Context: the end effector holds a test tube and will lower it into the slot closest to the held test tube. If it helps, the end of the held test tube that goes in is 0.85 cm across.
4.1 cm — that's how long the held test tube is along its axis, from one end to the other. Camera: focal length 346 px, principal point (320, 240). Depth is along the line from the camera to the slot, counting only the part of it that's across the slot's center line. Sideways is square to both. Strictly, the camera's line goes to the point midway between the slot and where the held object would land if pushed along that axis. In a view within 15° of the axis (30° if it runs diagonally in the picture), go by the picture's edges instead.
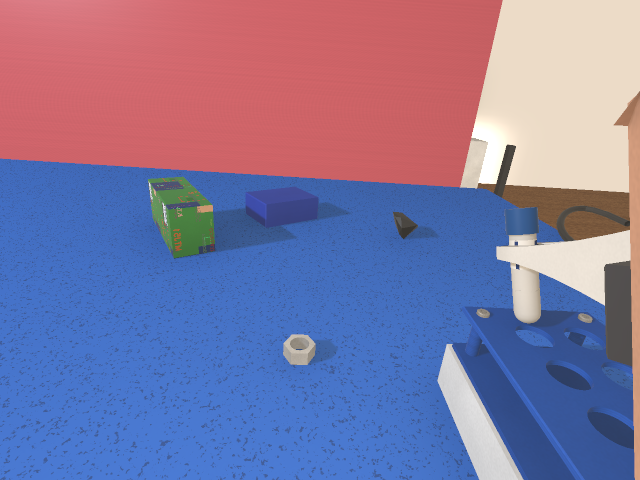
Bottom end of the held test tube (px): (527, 322)
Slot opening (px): (534, 336)
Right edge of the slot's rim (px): (554, 344)
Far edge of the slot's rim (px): (537, 328)
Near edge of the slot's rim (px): (531, 344)
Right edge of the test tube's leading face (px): (534, 323)
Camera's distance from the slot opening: 14.6 cm
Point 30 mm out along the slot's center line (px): (564, 258)
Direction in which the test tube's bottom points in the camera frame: [0.10, 0.99, 0.05]
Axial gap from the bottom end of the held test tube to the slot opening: 2.1 mm
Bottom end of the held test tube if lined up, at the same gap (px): (536, 331)
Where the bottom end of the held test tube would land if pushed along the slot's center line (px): (526, 327)
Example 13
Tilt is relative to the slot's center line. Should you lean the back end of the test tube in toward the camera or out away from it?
toward
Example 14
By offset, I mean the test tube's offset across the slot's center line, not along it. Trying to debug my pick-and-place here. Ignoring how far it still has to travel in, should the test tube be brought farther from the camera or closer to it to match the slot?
Closer
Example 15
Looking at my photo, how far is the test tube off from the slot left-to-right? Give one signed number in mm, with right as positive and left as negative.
-3.3 mm
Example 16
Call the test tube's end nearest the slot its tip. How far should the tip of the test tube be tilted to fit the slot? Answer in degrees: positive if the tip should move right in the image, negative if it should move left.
-19.4°
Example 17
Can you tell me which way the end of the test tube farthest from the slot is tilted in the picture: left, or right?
Left
